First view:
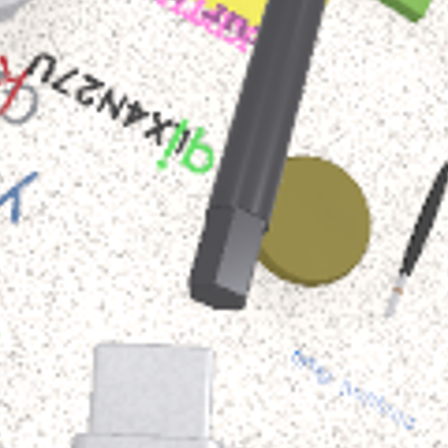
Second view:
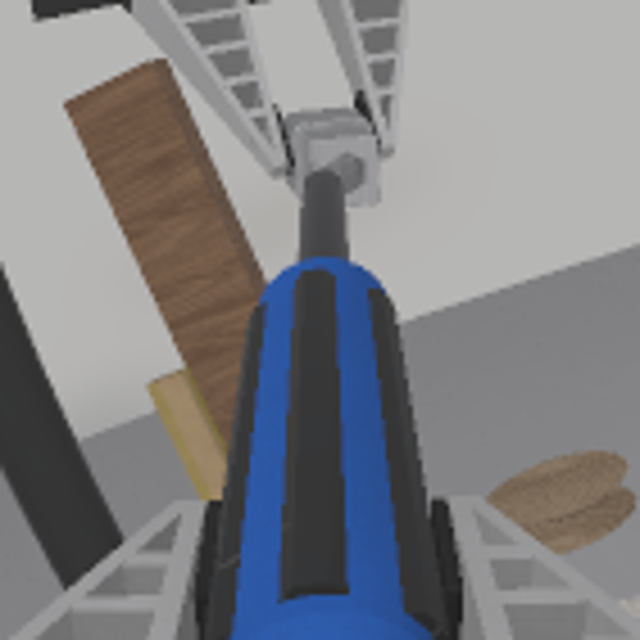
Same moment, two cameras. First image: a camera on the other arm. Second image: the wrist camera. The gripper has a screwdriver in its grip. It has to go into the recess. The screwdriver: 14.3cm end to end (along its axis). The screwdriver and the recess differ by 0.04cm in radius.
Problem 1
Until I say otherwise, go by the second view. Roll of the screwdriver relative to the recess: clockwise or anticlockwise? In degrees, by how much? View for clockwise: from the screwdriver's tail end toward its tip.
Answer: Can't tell exactly from this view: somewhere between 24° clockwise and 3° anticlockwise. A closer look or another angle would help.
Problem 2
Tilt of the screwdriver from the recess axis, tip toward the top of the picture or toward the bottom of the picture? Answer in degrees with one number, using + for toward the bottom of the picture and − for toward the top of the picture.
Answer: -1
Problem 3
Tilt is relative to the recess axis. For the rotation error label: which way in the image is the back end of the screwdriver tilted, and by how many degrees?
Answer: Left, 11°
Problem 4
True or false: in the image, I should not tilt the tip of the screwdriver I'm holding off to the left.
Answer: False
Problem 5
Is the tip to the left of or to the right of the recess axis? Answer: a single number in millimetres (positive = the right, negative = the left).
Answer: -6.0
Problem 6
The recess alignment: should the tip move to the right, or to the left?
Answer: Right
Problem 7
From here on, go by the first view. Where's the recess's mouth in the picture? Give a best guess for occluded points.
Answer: [156, 362]
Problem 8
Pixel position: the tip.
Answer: [215, 299]
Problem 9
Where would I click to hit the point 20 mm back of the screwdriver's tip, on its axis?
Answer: [256, 149]
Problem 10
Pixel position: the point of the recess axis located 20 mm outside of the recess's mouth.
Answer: [167, 198]
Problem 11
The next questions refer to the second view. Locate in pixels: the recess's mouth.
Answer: [346, 173]
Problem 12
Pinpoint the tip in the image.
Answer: [322, 186]
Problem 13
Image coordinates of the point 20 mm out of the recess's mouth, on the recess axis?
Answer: [372, 198]
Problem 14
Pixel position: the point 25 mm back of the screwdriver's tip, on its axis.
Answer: [323, 226]
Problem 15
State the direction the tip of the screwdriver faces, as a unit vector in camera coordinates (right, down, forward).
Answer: [-0.03, -0.56, 0.83]
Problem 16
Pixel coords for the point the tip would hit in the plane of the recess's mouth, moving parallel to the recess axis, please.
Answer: [314, 177]
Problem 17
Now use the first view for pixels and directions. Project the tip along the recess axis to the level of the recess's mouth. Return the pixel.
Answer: [212, 364]
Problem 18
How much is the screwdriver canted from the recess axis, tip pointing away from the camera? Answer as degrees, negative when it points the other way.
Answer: 0
